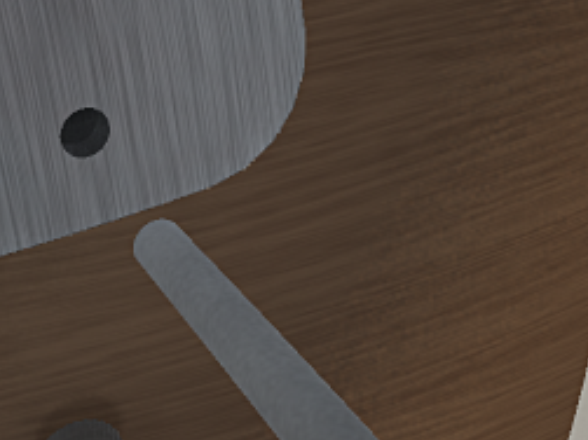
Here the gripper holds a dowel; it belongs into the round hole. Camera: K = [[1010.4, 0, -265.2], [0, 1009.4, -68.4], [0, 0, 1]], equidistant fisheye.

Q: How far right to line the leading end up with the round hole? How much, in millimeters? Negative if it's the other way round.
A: -0.8
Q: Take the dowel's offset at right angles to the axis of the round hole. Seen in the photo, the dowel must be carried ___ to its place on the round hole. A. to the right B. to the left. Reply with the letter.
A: B
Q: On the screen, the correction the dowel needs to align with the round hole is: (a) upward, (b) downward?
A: (a) upward
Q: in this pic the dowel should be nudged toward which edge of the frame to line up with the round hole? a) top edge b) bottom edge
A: a
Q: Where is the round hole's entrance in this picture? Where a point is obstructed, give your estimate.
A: (85, 133)
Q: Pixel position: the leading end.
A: (157, 243)
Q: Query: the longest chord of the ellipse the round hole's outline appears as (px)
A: 53
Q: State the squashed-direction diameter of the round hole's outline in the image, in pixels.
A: 46
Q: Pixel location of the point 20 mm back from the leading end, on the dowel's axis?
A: (230, 327)
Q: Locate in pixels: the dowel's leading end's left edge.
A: (133, 245)
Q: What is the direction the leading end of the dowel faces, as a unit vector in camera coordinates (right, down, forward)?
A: [0.02, -0.13, 0.99]
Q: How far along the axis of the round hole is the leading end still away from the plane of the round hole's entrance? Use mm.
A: 25.8 mm
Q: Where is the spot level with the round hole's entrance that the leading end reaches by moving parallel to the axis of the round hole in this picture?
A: (87, 162)
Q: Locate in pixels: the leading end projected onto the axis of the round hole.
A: (156, 208)
